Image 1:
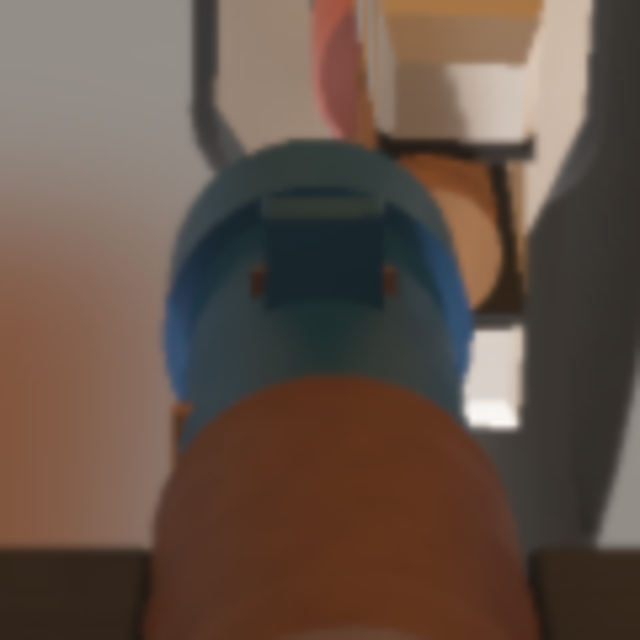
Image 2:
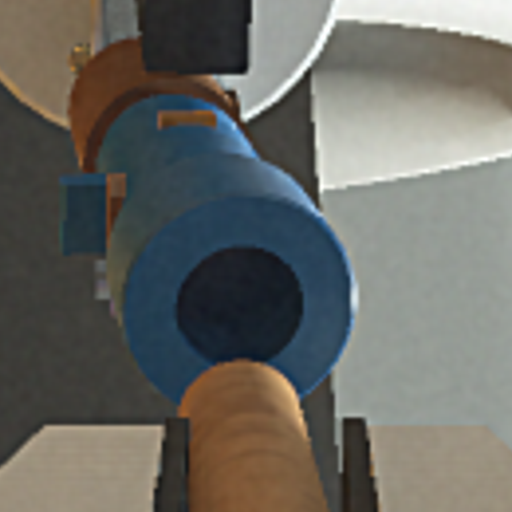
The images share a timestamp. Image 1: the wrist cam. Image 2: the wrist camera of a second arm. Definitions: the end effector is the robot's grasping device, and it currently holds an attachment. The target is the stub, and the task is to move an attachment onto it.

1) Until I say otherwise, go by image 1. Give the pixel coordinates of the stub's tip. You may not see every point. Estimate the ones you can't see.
(429, 256)
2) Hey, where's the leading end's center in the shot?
(314, 277)
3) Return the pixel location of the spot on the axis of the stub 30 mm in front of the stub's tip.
(450, 493)
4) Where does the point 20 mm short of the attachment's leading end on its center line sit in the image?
(322, 400)
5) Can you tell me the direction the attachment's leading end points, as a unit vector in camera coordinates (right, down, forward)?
[-0.03, -0.14, 0.99]
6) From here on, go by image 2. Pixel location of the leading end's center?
(240, 308)
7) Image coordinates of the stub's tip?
(239, 417)
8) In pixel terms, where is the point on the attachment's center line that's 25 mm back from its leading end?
(189, 204)
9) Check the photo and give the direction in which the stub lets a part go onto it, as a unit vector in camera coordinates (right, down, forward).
[0.10, 0.22, -0.97]
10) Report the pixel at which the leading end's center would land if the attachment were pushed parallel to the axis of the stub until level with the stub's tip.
(244, 324)
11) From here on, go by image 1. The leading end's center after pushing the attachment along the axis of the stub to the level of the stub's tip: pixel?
(314, 258)
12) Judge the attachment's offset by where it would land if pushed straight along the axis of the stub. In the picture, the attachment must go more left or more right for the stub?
More right
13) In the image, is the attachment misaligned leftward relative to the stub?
Yes
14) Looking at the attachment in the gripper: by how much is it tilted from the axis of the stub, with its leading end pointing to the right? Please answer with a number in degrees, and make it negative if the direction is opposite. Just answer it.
-2
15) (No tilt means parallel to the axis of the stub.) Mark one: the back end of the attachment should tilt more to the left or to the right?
left
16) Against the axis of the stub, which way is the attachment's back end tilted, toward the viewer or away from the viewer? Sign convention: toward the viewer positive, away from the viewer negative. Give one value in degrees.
4
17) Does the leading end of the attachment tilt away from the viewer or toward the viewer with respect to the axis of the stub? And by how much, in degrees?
4° away
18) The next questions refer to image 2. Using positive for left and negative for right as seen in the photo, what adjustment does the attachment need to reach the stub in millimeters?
+2 mm
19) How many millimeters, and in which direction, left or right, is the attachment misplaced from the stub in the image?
2 mm, right
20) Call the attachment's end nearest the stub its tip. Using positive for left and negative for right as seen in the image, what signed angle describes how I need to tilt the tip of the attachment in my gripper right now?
5°
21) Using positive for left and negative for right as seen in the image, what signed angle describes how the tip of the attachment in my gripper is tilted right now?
-5°
